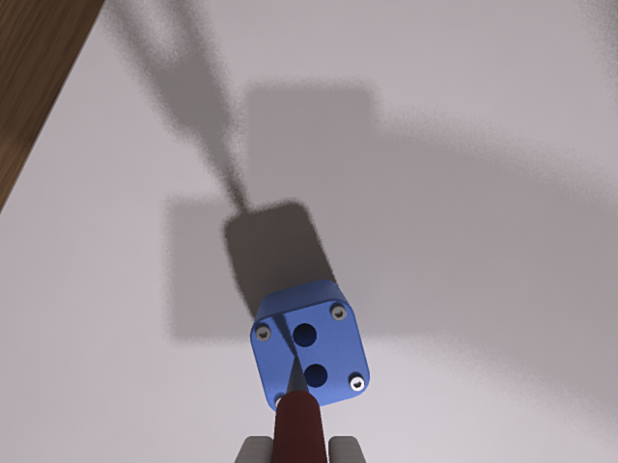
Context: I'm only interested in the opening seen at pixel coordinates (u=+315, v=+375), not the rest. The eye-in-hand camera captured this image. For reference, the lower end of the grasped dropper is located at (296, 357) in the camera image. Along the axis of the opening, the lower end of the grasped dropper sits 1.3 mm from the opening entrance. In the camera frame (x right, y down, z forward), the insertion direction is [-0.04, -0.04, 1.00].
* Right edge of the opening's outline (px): (327, 374)
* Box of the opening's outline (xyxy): [303, 363, 327, 387]
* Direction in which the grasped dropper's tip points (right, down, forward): [-0.04, -0.03, 1.00]
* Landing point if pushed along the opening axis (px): (296, 356)
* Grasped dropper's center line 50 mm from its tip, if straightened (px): (298, 433)
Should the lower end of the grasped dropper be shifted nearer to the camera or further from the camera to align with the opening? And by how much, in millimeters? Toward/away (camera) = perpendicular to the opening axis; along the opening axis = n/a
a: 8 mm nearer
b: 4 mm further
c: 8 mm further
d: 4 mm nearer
c
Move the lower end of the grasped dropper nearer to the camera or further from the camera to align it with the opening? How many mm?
Further, 8 mm
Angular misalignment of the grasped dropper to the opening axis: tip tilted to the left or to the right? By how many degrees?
0 degrees
